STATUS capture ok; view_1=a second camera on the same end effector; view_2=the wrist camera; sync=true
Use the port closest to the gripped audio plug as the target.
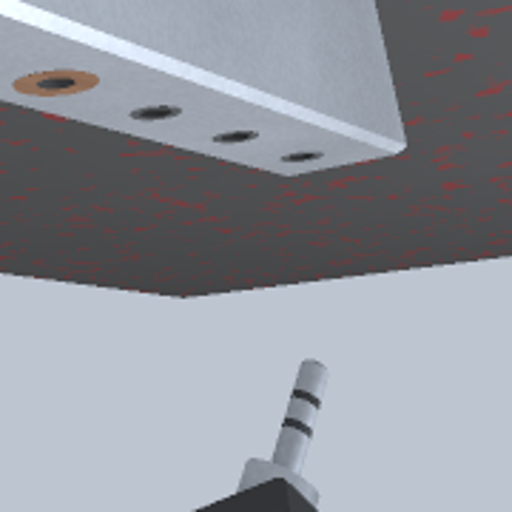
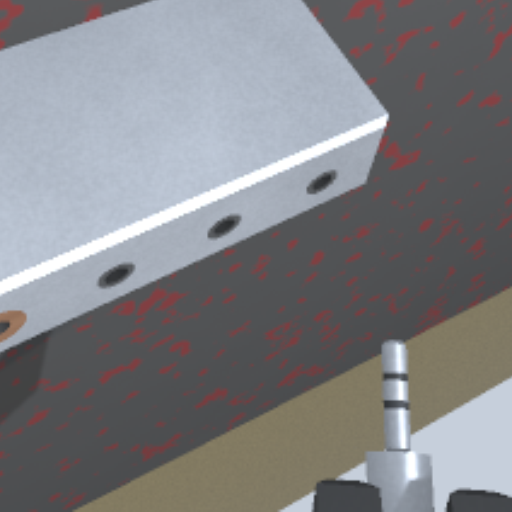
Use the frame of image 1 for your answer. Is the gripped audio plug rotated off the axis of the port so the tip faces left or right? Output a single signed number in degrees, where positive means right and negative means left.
+25
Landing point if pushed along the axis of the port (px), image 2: (300, 195)
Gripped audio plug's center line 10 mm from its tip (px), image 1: (292, 445)

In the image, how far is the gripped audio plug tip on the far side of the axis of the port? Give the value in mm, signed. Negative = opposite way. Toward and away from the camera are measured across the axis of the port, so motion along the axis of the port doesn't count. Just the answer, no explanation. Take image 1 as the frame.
-3

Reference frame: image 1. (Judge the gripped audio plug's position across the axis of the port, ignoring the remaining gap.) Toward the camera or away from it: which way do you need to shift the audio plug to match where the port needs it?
Away
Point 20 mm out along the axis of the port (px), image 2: (393, 291)
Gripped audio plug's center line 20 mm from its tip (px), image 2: (400, 506)
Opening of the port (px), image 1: (302, 156)
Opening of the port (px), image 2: (321, 182)
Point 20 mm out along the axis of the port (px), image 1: (329, 314)

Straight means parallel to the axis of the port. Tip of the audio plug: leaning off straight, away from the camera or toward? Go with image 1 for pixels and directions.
Away
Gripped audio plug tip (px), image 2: (393, 341)
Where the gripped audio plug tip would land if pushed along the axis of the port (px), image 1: (281, 154)
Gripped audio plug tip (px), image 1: (316, 364)

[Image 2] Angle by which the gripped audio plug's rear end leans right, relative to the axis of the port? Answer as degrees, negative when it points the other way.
-33

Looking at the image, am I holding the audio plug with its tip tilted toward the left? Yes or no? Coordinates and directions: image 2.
No

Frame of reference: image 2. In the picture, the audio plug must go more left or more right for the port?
More right

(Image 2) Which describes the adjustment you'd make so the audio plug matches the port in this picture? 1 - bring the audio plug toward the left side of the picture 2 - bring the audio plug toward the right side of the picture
2
